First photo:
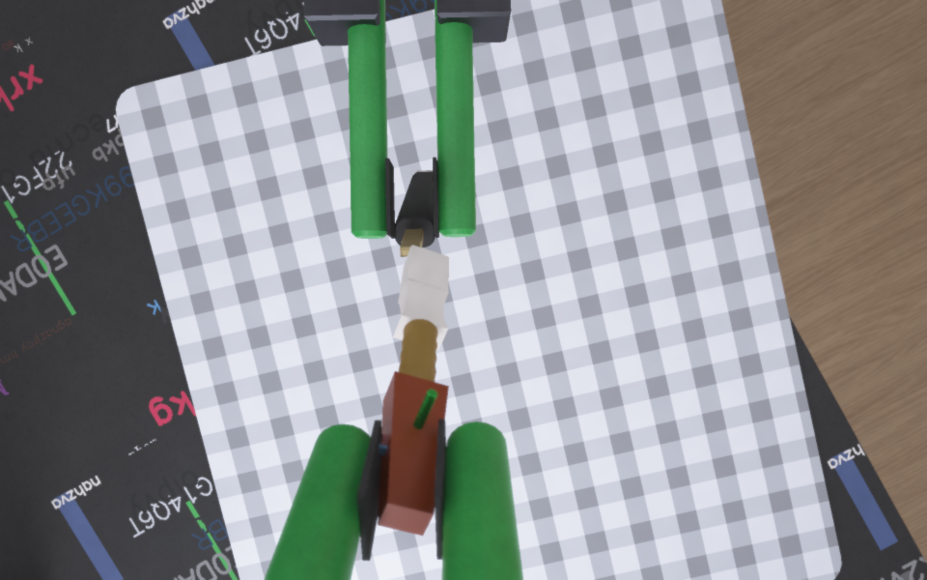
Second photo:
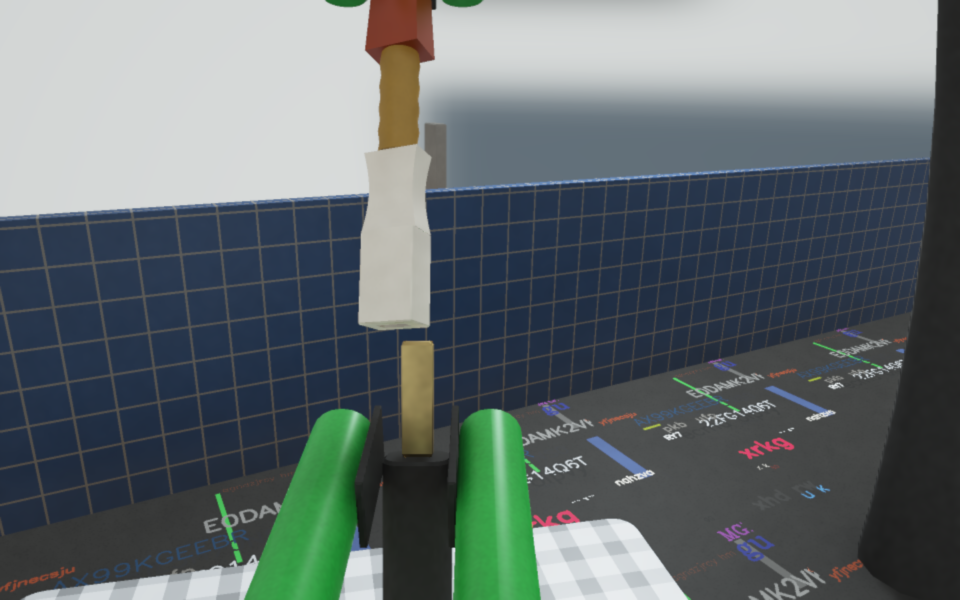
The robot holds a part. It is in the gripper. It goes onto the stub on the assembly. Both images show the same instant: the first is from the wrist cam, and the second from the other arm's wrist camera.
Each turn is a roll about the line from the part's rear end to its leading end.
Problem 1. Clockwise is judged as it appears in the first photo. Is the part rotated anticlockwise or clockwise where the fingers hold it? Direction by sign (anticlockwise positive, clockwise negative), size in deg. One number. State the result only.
-21
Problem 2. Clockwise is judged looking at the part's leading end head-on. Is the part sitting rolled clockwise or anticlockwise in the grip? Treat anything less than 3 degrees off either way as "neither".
Anticlockwise
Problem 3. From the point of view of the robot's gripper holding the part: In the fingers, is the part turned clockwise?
Yes
